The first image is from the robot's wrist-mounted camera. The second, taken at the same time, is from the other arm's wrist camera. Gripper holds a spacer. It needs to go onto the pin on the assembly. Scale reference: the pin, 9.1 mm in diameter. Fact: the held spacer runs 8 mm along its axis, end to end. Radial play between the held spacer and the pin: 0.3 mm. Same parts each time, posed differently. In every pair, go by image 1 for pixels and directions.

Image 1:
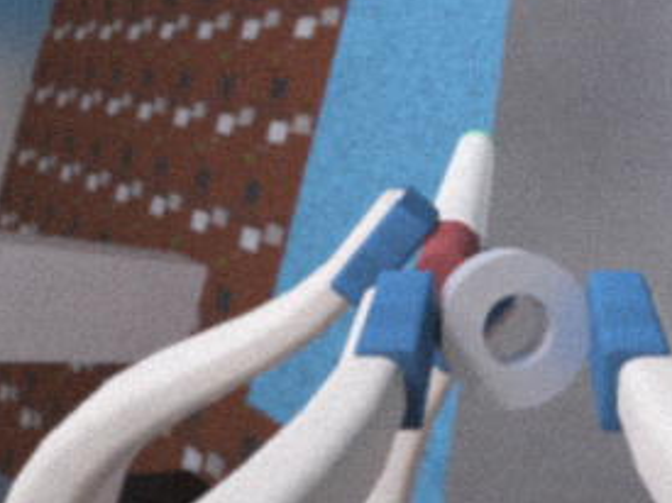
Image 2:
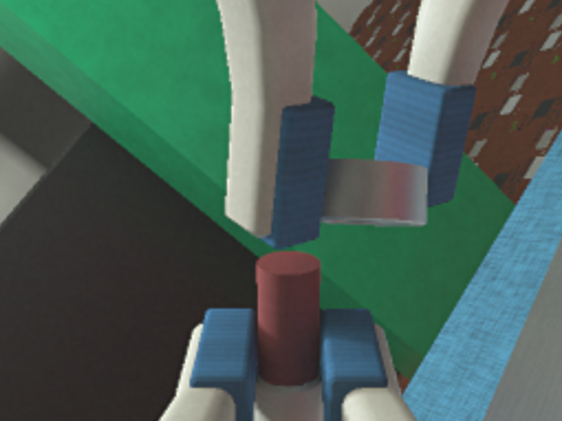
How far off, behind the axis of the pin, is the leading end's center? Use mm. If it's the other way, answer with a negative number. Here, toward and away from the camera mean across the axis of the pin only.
2.6

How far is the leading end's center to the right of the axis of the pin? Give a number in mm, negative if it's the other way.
9.5

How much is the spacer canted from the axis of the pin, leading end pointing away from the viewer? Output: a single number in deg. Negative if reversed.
16.0

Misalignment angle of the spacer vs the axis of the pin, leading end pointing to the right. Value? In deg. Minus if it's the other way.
-12.6
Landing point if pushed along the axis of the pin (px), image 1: (504, 306)
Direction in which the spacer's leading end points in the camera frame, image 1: [-0.24, 0.04, 0.97]

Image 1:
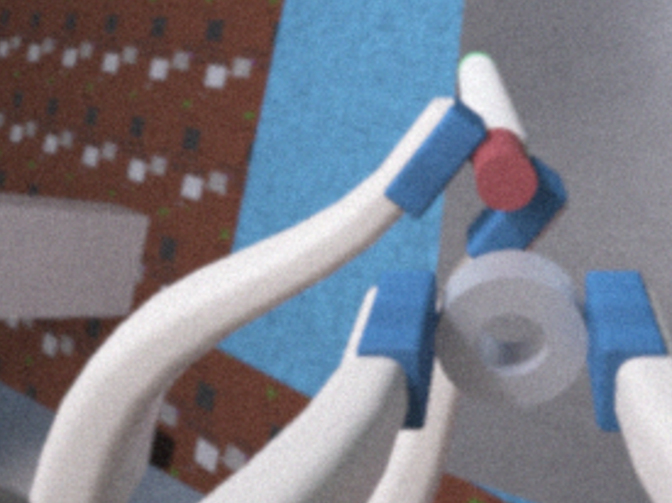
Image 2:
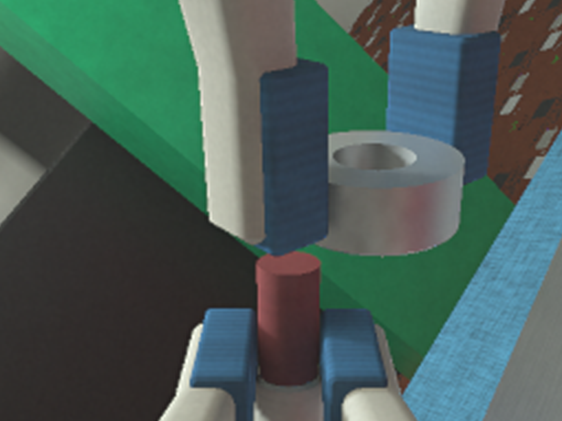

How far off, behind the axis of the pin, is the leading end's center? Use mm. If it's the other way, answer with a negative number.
15.8

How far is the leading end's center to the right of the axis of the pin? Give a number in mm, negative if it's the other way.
-3.2

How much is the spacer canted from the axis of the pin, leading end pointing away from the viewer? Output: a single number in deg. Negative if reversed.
-3.1

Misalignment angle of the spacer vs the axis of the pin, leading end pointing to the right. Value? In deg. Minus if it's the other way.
5.4
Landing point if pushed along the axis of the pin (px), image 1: (505, 281)
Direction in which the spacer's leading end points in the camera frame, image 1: [0.01, -0.34, 0.94]

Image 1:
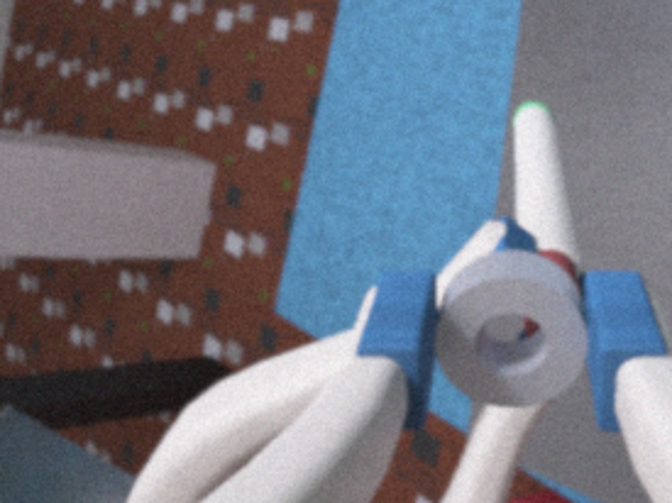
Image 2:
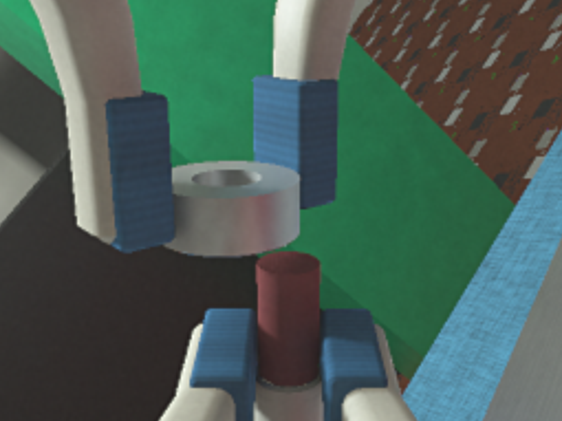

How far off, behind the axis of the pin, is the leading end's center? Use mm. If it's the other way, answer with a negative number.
-5.8

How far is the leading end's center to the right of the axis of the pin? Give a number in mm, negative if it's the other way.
-6.3

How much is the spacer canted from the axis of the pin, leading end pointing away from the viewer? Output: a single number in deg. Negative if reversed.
0.0

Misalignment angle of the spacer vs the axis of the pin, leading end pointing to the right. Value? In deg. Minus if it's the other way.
0.0
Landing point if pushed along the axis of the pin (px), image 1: (511, 296)
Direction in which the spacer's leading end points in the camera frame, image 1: [0.01, -0.34, 0.94]

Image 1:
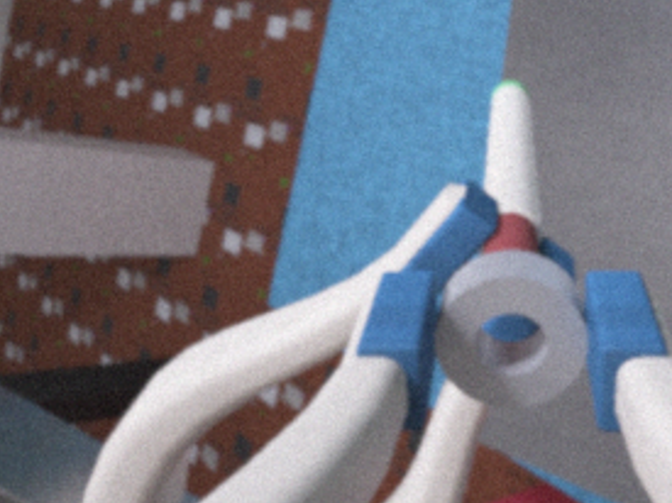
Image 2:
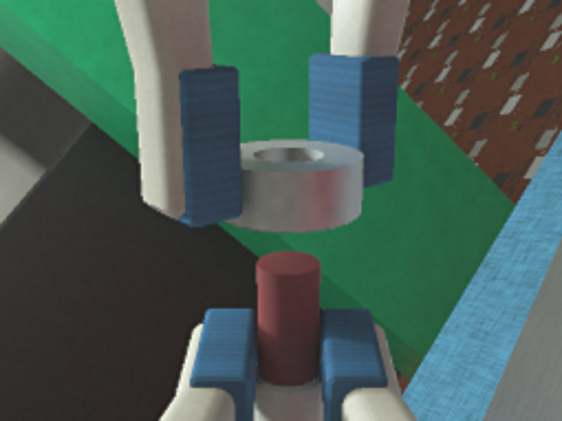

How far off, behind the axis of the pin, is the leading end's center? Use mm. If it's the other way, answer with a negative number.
0.0

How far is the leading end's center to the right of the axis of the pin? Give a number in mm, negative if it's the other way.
0.0

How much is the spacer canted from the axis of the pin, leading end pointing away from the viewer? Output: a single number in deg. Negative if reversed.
0.0

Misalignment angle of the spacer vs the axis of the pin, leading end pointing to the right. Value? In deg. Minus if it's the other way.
0.0
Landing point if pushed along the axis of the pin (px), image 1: (511, 285)
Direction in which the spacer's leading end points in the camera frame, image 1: [0.01, -0.34, 0.94]
